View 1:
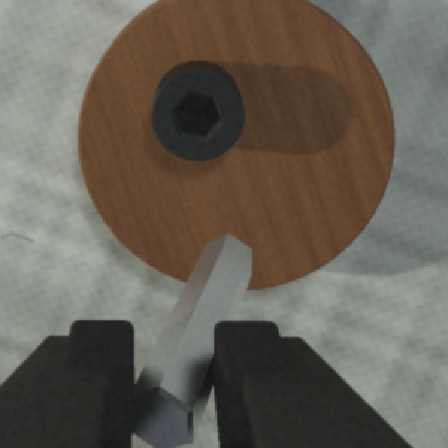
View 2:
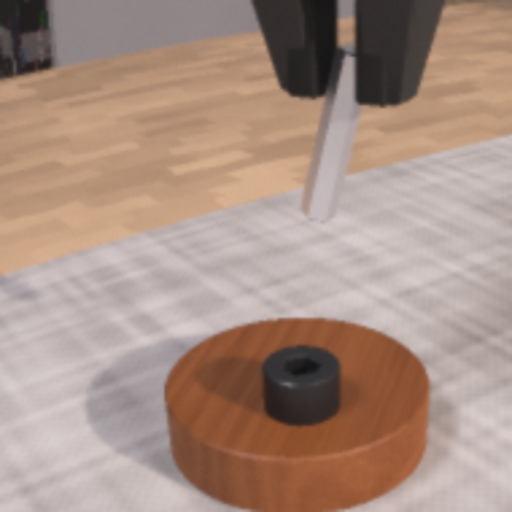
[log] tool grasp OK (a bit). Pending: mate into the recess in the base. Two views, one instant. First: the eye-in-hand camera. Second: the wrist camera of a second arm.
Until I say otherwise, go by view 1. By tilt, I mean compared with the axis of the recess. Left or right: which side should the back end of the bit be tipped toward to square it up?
Right
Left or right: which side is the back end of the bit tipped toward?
Left
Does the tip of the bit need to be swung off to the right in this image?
No.
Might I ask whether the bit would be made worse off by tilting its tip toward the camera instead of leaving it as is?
Yes
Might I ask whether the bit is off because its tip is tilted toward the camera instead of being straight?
Yes
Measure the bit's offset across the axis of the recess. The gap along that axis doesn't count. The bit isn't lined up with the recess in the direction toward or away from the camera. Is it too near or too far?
Too far
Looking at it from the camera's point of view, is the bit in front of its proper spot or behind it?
behind
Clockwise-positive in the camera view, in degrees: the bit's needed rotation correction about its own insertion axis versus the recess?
-18°
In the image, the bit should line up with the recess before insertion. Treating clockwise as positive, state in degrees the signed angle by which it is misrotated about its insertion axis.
+18°
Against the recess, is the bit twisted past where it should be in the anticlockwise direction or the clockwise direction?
clockwise
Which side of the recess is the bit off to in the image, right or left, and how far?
Right, 3.6 mm
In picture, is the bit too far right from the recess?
Yes
